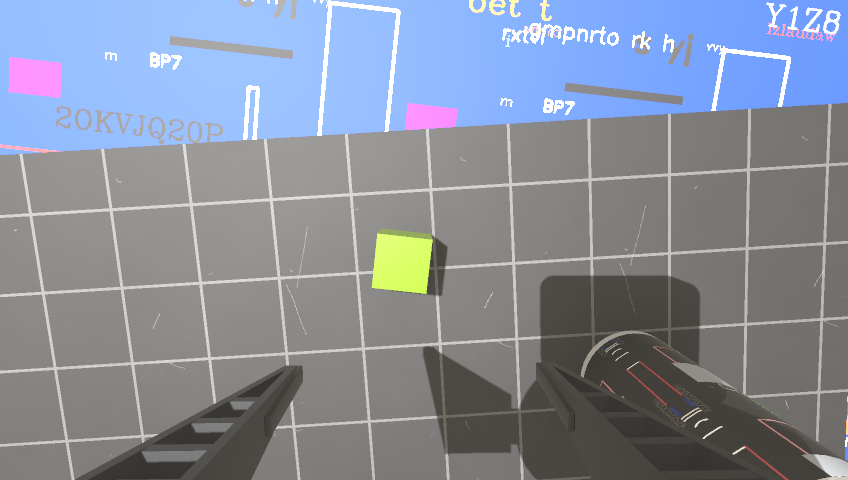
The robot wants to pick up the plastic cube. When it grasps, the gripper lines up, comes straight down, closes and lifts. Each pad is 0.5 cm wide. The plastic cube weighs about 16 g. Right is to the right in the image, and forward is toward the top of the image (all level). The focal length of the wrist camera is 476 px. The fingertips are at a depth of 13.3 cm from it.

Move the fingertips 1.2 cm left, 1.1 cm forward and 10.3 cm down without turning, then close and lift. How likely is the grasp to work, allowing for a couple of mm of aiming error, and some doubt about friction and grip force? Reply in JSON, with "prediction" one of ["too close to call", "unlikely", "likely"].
{"prediction": "likely"}

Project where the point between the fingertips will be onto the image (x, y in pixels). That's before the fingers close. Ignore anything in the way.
(393, 267)

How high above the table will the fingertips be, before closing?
1.8 cm
